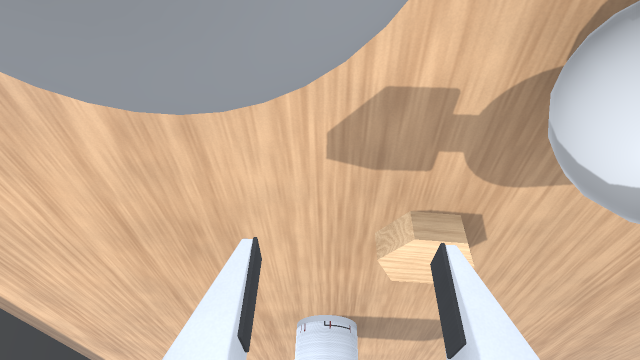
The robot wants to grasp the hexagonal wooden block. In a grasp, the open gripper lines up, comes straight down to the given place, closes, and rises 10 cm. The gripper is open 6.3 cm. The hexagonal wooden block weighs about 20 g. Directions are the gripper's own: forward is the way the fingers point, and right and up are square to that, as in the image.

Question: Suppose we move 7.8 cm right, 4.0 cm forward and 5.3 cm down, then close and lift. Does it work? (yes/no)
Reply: no

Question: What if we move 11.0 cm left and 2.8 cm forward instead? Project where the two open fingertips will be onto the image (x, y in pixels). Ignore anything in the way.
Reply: (2, 179) and (155, 183)
